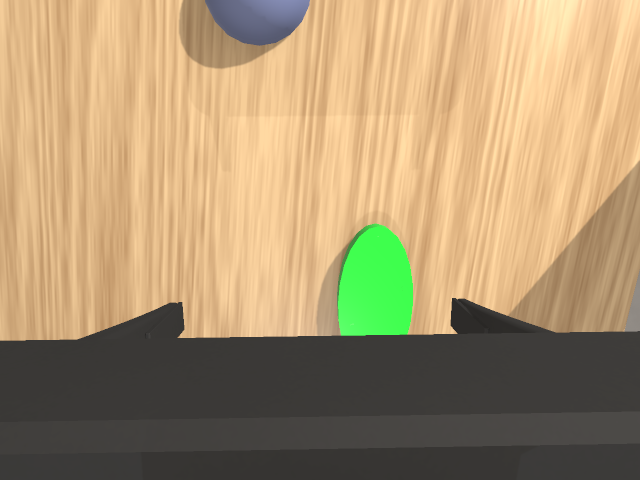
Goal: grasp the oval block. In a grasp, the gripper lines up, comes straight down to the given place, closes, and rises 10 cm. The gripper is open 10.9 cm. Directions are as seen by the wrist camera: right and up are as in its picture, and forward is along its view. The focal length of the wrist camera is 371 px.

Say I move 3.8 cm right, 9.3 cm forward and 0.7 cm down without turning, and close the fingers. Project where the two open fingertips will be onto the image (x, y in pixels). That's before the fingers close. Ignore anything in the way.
(293, 298) and (458, 295)

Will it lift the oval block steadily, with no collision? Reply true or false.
true

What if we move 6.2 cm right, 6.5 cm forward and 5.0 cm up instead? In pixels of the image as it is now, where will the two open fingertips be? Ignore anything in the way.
(330, 207) and (516, 204)

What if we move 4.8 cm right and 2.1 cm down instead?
(300, 367) and (567, 363)

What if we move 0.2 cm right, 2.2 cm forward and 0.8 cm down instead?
(205, 321) and (437, 318)

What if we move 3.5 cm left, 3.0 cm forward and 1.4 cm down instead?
(134, 331) and (356, 328)

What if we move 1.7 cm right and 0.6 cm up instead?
(224, 300) and (491, 296)

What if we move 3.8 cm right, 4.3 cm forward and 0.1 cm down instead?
(287, 301) and (495, 298)

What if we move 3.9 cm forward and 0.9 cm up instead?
(211, 282) and (424, 279)

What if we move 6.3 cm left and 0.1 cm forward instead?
(31, 315) and (296, 311)
